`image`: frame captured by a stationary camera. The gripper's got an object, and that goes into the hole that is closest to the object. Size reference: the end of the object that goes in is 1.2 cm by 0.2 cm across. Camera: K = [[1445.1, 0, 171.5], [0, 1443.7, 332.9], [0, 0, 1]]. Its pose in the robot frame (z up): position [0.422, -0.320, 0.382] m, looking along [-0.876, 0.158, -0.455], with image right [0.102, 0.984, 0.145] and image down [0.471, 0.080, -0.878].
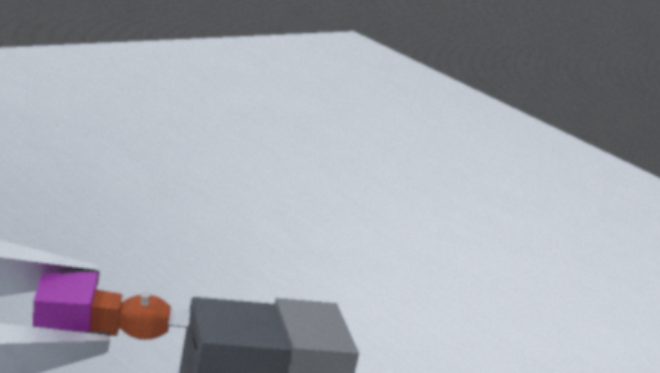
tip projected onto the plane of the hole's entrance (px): (193, 321)
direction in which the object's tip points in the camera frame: [1.00, 0.09, -0.03]

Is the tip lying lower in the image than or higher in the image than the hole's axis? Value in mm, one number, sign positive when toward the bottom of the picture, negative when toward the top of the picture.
-7.2

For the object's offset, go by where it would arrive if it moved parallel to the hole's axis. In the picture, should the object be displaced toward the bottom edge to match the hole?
Yes

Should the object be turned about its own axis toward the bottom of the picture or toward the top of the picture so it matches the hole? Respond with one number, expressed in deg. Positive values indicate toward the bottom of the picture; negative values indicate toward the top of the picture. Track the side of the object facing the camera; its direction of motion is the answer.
-1

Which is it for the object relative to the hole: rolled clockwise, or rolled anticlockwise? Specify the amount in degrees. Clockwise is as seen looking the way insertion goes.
1° clockwise

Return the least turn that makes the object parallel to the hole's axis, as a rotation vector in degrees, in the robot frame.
[-5, 0, 10]
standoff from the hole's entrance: 1.4 mm
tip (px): (188, 320)
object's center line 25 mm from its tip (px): (116, 314)

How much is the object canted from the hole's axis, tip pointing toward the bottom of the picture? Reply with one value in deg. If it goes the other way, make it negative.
0

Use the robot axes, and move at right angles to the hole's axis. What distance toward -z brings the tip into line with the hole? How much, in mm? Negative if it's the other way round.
3.2

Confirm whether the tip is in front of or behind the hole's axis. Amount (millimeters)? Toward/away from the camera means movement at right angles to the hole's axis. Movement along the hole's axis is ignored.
Unclear from this view: somewhere between 1.0 mm in front and 11.0 mm behind. A closer look or another angle would help.

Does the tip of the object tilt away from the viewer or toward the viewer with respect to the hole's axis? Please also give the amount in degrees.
11° toward

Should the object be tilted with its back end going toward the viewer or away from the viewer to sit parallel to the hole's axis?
toward
